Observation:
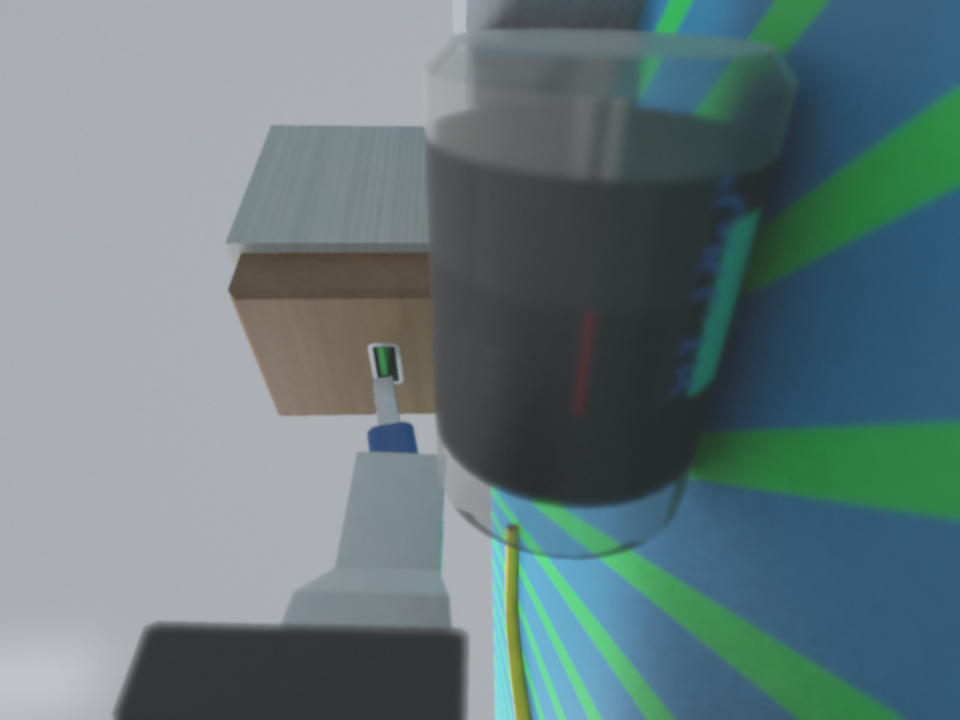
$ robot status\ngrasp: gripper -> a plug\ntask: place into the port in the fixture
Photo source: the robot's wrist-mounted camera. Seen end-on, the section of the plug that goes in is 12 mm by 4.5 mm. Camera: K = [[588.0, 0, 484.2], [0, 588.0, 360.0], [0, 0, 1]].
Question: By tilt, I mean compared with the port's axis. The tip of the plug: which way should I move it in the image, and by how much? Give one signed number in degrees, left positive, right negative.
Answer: -11.4°
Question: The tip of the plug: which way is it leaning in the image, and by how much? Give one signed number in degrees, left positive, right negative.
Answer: 11.4°
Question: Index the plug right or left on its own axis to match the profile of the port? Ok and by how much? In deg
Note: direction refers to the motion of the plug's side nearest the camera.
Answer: 2.2° left
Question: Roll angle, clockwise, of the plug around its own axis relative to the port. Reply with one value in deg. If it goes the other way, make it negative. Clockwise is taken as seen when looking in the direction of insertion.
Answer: 2.2
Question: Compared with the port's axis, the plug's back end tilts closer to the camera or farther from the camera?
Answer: farther
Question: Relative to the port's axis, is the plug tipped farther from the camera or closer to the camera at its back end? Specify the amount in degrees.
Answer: 3.3° farther
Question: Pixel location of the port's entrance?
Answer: (386, 364)
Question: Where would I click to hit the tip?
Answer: (383, 392)
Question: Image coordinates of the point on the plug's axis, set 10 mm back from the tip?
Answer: (390, 431)
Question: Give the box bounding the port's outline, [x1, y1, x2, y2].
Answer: [371, 346, 399, 381]
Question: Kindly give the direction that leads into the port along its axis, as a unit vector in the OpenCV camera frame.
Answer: [-0.04, -0.76, 0.65]
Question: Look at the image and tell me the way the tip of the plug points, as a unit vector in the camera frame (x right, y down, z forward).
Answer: [-0.22, -0.80, 0.56]
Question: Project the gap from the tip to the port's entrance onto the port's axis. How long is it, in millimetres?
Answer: 8.0 mm
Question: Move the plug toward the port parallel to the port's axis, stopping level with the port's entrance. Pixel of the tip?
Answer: (386, 364)
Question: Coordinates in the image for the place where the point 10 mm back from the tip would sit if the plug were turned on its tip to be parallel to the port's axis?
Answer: (380, 430)
